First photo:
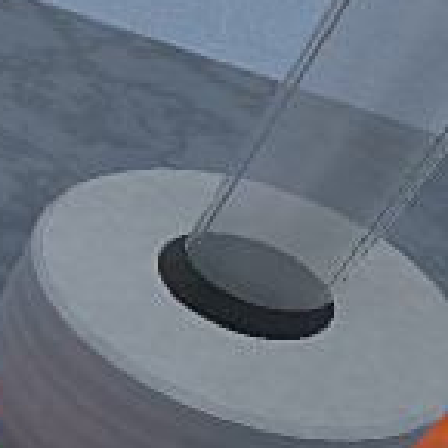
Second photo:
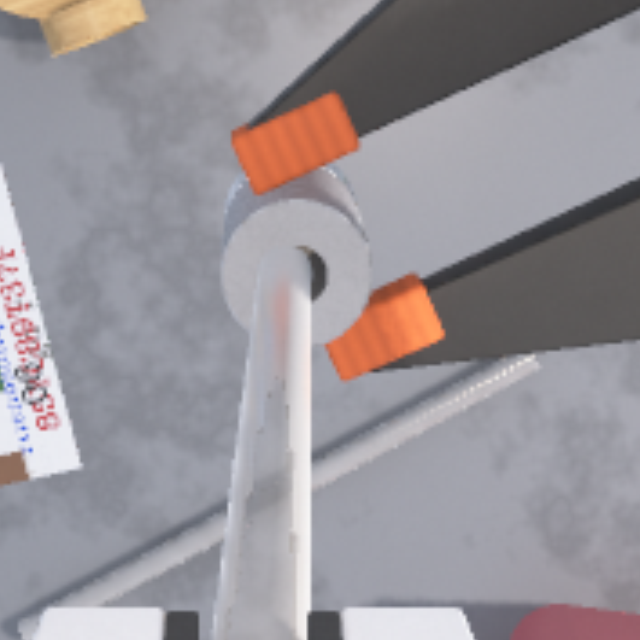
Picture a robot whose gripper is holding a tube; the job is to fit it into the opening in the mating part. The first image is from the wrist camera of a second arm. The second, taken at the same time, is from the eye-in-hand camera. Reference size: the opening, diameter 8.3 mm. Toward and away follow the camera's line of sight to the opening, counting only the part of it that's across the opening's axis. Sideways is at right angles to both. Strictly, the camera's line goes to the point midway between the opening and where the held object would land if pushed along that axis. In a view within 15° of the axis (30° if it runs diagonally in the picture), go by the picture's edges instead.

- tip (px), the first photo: x=260, y=264
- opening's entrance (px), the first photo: x=243, y=283
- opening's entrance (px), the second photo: x=297, y=275
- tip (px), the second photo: x=285, y=271
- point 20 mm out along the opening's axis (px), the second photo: x=300, y=310
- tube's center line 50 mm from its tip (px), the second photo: x=279, y=362
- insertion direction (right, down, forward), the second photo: [0.00, -0.33, 0.94]
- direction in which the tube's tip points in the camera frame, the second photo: [0.03, -0.32, 0.95]
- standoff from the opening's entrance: 0.3 mm
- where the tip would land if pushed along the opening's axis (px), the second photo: x=285, y=270
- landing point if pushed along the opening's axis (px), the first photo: x=257, y=268

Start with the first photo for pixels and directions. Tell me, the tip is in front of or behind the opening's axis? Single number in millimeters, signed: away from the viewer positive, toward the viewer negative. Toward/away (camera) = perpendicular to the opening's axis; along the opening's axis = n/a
+1.7

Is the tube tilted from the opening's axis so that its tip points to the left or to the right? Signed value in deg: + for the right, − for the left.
0

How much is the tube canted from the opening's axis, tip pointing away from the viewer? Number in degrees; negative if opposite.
-2

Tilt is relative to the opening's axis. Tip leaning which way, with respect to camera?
Toward the camera.

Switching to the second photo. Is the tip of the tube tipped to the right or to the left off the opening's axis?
right

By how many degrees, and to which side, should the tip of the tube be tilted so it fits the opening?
2° to the left
